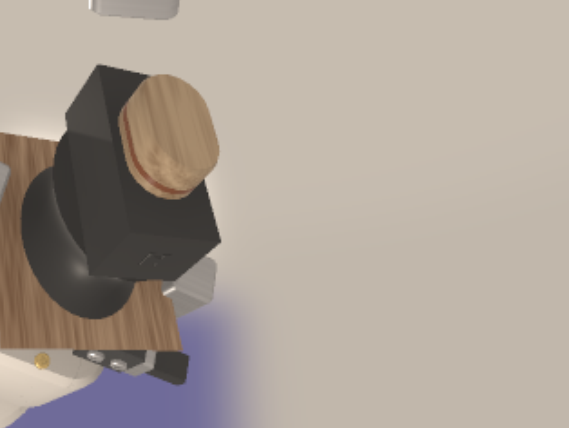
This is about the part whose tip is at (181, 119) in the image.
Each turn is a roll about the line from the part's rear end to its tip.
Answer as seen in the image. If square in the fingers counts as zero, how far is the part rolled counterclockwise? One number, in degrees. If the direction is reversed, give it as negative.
19
